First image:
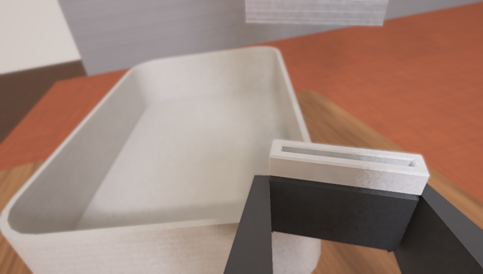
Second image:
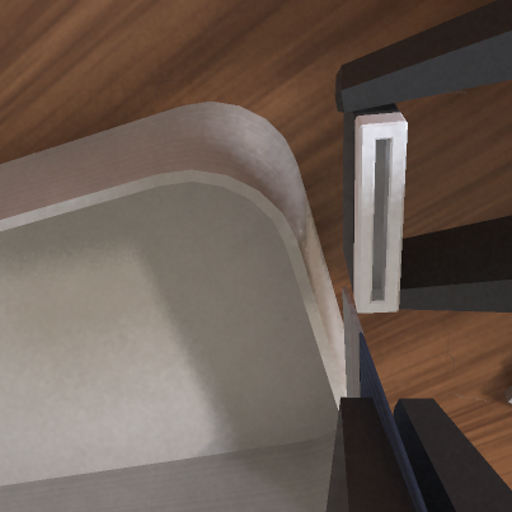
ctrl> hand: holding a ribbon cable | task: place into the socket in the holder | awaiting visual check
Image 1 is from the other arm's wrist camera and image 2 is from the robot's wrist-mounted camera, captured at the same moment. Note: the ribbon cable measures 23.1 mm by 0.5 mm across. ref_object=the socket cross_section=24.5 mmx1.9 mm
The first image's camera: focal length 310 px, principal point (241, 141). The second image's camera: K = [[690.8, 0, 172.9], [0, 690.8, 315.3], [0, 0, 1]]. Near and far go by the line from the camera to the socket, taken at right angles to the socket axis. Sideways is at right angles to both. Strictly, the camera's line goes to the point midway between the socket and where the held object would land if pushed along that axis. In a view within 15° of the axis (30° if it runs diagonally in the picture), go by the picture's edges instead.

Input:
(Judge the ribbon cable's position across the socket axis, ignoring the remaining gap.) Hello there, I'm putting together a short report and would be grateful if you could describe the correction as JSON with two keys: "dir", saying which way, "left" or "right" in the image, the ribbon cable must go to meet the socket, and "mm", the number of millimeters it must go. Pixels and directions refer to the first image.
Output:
{"dir": "right", "mm": 9}
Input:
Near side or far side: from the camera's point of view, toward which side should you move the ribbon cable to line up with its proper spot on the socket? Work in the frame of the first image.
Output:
Near side
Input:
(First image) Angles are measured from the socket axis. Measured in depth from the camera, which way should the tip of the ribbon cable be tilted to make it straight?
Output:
Toward the camera
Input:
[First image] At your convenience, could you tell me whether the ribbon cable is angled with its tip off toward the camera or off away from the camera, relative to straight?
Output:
Away
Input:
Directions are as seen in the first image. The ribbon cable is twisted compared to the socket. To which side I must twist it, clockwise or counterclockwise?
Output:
Clockwise
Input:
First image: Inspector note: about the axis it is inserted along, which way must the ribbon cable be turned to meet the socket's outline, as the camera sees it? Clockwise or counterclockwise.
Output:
clockwise
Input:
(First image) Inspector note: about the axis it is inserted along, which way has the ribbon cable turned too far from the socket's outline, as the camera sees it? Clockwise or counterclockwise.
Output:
counterclockwise
